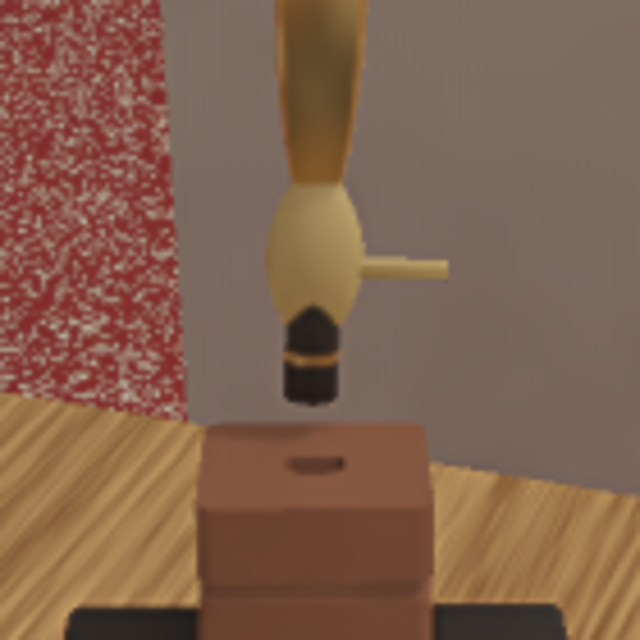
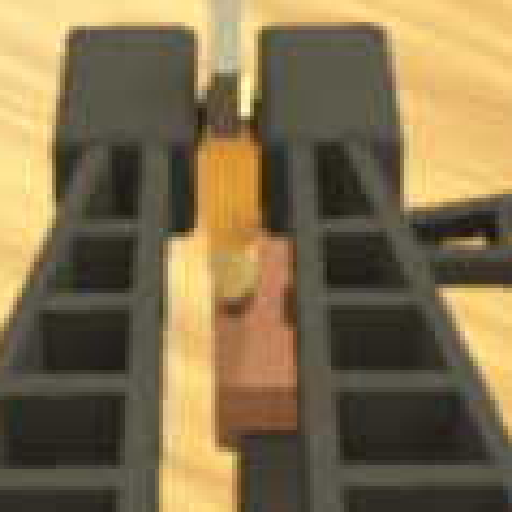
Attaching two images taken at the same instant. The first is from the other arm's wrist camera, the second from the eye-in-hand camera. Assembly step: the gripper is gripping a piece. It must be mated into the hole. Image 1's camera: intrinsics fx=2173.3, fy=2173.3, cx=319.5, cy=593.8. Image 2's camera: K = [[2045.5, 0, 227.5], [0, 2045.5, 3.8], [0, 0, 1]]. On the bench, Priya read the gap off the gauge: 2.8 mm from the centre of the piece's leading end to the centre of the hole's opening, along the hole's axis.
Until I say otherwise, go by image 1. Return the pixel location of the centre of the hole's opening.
(314, 463)
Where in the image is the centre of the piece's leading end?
(310, 397)
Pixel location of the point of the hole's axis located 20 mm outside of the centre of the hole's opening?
(312, 184)
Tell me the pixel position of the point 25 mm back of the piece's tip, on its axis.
(319, 47)
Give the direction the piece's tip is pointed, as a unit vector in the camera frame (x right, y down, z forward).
[-0.03, 0.91, 0.42]
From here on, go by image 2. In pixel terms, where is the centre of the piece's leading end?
(232, 299)
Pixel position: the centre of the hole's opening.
(295, 305)
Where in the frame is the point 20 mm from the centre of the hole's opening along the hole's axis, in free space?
(300, 230)
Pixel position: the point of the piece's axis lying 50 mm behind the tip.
(225, 54)
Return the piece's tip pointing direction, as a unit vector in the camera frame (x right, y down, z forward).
[0.01, 0.49, 0.87]
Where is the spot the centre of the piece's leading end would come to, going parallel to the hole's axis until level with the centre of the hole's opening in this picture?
(232, 308)
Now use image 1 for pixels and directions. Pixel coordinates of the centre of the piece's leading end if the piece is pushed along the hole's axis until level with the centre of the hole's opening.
(311, 432)
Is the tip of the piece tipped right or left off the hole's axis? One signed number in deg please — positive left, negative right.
1.8
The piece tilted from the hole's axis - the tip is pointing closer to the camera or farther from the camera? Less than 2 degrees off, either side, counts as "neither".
neither
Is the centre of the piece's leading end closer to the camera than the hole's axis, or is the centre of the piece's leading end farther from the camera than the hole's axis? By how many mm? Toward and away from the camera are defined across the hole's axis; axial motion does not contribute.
Farther, 6 mm
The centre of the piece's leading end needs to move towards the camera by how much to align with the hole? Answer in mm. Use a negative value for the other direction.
6
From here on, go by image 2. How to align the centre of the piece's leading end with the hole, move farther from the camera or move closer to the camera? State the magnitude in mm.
Farther, 1 mm
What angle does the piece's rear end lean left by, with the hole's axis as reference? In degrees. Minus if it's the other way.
0.6
